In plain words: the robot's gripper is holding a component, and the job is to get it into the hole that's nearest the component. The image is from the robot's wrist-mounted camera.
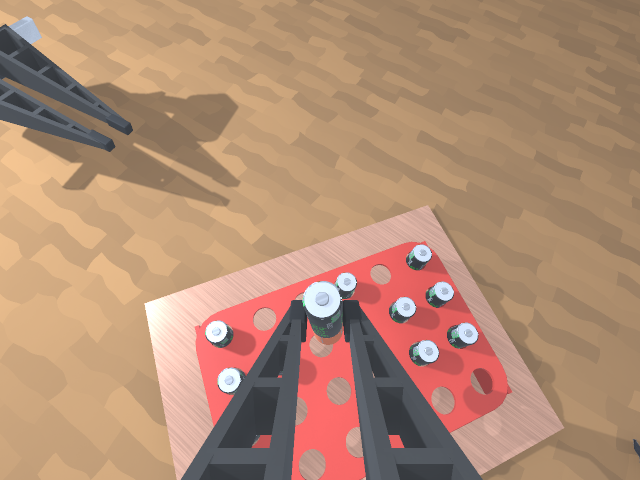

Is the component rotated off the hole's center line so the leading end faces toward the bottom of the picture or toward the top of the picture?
Down

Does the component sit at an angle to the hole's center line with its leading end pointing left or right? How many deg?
Right, 7°

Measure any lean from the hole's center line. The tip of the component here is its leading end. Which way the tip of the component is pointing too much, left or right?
It points too much to the right.

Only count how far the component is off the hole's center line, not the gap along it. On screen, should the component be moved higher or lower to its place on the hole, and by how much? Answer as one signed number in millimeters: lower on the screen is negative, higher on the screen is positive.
+1.9 mm

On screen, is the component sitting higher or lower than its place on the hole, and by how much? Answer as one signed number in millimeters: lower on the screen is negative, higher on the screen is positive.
-1.9 mm

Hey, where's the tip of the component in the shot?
(328, 329)

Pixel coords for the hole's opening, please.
(321, 344)

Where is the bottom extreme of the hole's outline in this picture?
(321, 357)

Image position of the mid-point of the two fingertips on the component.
(324, 309)

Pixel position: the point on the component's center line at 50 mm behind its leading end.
(322, 299)

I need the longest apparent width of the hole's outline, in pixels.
25 px

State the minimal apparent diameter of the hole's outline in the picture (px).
23 px

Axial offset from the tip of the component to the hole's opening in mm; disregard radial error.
Unclear from nearly end-on: probably 65 to 91 mm. A look from the side would settle it.

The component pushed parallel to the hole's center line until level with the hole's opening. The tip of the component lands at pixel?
(320, 347)

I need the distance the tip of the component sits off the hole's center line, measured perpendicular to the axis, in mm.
2.0 mm
